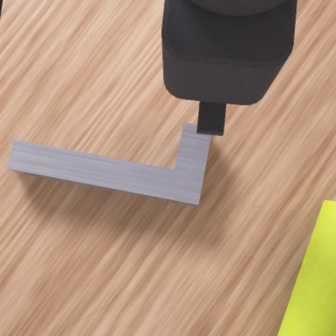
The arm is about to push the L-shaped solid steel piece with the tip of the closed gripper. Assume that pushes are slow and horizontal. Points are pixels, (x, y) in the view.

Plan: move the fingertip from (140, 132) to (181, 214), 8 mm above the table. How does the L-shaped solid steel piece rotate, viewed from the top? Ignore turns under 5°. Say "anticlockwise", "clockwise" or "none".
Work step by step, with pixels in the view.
In the view, it goes mostly down.
The center of mass is at (124, 169).
The push's line passes right of the center of mass.
Pushing down, right of the center of mass, turns it clockwise.
Answer: clockwise
